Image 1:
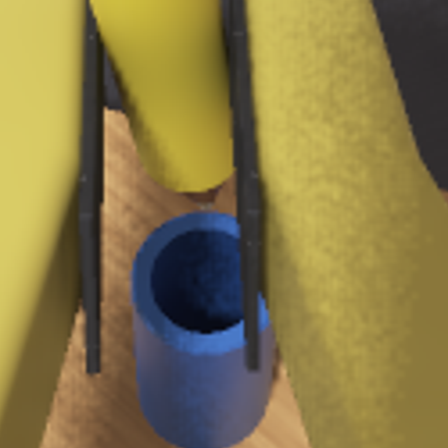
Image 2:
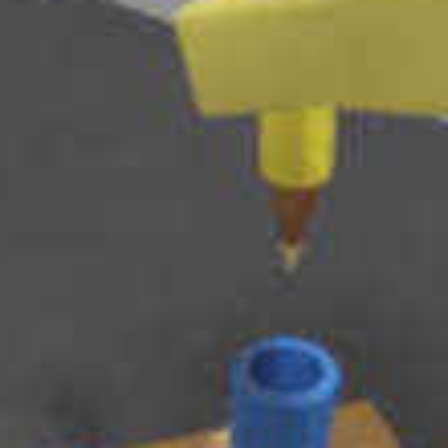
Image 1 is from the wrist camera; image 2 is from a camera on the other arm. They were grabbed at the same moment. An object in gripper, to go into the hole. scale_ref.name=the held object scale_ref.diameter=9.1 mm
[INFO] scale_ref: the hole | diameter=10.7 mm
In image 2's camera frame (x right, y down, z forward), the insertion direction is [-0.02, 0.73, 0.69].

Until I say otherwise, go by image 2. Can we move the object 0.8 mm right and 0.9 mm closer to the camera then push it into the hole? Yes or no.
No. Swing the object's rear end 3° right and 5° farther from the camera, pivoting on its lower end. Then make that move, and slide it straight in.
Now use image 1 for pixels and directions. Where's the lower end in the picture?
(206, 205)
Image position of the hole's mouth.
(206, 280)
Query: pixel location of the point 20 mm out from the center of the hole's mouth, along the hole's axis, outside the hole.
(207, 207)
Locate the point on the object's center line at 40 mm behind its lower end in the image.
(164, 34)
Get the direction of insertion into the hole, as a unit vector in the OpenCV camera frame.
[0.02, 0.45, 0.89]
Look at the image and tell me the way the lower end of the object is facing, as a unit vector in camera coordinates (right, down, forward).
[0.10, 0.42, 0.90]
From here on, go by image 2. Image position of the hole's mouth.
(286, 369)
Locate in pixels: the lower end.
(291, 265)
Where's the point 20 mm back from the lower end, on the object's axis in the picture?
(296, 145)
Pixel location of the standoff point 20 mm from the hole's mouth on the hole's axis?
(298, 252)
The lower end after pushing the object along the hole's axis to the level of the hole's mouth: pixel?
(280, 365)
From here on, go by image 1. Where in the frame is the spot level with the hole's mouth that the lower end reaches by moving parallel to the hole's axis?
(205, 268)
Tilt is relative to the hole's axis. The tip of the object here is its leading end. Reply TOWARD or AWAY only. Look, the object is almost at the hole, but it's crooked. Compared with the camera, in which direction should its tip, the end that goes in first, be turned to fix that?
TOWARD
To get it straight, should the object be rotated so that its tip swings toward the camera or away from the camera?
Toward the camera
